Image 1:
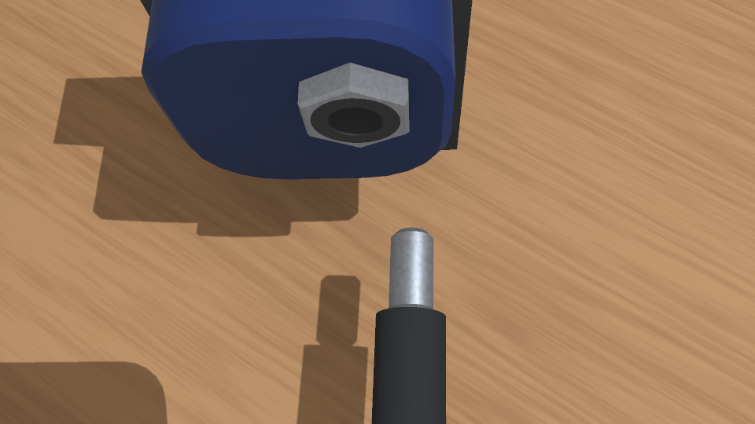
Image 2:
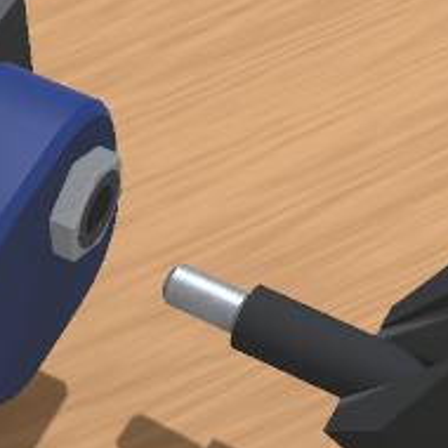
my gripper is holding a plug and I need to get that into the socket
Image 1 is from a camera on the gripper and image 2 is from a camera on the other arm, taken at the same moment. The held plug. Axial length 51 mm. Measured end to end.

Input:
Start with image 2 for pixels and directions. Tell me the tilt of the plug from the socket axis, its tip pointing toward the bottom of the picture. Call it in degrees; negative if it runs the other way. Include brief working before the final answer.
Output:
Tip at (169, 281)
20 mm back along its center line: (311, 346)
If it were straight, that would be at (313, 344)
The difference has a component of 1.7 px toward the bottom of the picture
At about 8.21 px/mm, that's 1.7 / 8.21 = 0.2 mm
Its rear end leans asin(0.2 / 20) = 1° that way, so its tip points toward the top of the picture
Answer: -1
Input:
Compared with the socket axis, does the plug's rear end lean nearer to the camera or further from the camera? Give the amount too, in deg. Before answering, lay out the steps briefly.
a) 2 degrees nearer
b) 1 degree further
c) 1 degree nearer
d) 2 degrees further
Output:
Tip at (169, 281)
20 mm back along its center line: (311, 346)
If it were straight, that would be at (313, 344)
The difference has a component of 1.0 px nearer to the camera
At about 1.22 px/mm, that's 1.0 / 1.22 = 0.8 mm
Its rear end leans asin(0.8 / 20) = 2° that way, so its tip points further from the camera
Answer: a
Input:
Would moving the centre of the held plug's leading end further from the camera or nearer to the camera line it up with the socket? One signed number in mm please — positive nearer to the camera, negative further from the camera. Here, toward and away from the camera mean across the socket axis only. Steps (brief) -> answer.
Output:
Image 2: tip at (169, 281), socket at (99, 209)
Image 1: tip at (412, 233), socket at (355, 121)
Let g be the gap along the axis, d the offset away from image 2's camera, and s the offset downward in image 2
s ≈ 4.4 mm
In image 2 it looks 11.7 mm out along the axis: 0.95 g + 0.31 d = 11.7
In image 1 it looks 7.6 mm across the axis (right is positive): 0.59 d - 0.8 s = 7.6
Solving: g = 6.2 mm, d = 18.8 mm
Answer: 18.8
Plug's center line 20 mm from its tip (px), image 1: (409, 391)
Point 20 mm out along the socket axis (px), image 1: (351, 302)
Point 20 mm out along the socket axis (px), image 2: (255, 277)
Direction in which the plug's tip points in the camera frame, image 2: [-0.86, -0.43, 0.28]
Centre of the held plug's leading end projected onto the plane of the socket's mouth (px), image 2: (126, 262)
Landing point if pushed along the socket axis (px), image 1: (411, 189)
